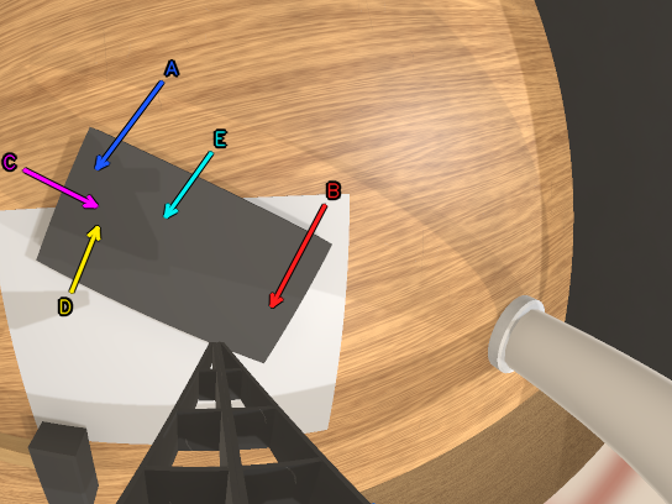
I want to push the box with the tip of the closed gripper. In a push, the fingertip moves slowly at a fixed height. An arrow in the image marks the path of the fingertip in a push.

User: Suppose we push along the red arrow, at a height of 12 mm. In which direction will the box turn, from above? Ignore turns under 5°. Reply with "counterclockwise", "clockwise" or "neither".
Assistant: clockwise
